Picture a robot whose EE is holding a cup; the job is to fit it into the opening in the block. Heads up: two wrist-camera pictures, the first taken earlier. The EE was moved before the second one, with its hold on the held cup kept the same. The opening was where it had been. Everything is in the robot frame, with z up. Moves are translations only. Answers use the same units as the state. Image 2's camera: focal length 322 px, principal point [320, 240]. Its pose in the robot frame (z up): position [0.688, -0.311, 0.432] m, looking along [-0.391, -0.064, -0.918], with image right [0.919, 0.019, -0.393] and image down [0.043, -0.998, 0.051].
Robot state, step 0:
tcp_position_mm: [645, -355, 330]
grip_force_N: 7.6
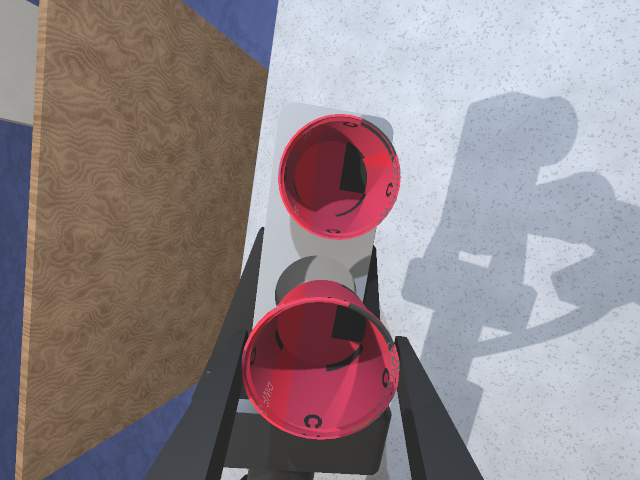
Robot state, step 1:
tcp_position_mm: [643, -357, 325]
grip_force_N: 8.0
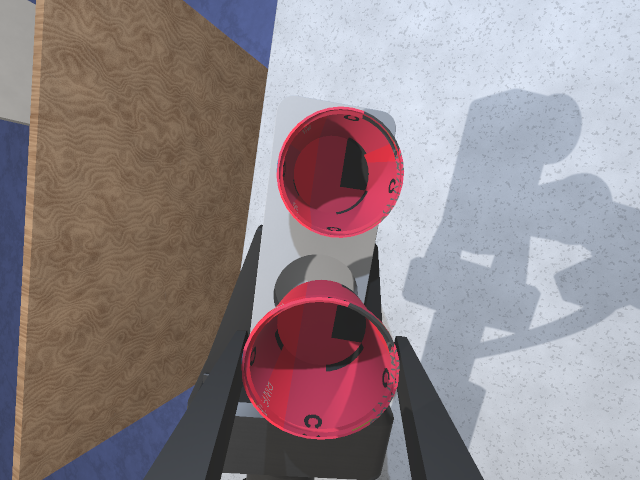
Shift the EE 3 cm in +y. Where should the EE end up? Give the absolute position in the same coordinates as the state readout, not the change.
[643, -327, 325]
